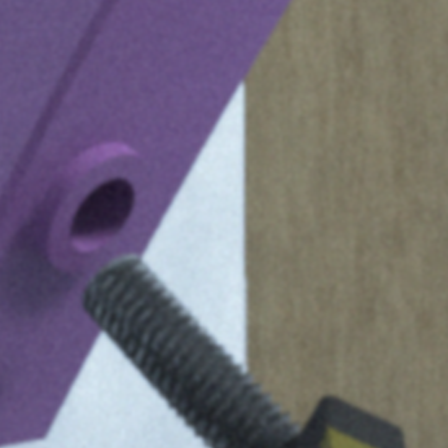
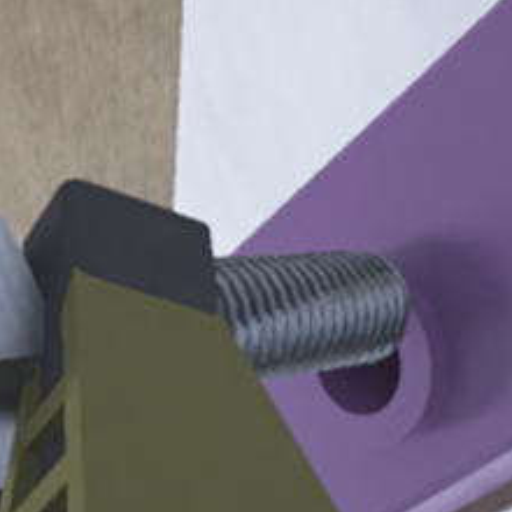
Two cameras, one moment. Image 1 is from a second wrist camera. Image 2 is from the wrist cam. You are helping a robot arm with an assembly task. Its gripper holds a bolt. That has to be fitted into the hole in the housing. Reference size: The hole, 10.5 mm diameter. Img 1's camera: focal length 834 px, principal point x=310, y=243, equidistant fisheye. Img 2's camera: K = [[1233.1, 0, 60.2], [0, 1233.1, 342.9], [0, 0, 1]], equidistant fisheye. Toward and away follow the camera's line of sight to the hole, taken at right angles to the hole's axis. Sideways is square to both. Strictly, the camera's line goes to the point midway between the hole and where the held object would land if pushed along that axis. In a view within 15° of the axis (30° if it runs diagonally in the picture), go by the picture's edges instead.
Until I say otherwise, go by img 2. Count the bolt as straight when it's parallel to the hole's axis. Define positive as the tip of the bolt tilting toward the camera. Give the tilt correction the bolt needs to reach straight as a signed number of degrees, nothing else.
7

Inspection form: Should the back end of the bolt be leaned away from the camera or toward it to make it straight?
The back end should be leaned 7° away from the camera.

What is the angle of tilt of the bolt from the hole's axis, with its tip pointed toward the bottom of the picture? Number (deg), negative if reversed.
3

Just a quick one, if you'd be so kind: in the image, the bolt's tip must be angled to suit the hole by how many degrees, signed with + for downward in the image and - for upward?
-3°

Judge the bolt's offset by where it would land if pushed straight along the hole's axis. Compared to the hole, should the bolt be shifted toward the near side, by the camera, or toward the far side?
Toward the far side, 5.9 mm.
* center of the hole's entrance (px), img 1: x=103, y=215
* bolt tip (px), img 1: x=111, y=281
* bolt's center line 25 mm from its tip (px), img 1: x=243, y=427
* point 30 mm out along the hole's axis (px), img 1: x=286, y=361
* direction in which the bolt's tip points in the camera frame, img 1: [-0.69, -0.65, 0.33]
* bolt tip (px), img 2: x=364, y=306
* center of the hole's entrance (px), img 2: x=356, y=360
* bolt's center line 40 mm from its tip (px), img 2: x=24, y=342
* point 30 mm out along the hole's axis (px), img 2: x=110, y=426
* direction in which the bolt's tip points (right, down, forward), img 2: [0.72, -0.08, 0.69]
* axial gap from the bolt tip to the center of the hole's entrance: 4.1 mm
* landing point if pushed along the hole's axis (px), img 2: x=392, y=300
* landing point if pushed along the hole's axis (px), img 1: x=90, y=263

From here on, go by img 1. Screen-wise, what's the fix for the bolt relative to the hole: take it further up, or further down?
Take it further up on the screen.

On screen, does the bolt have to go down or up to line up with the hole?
Up
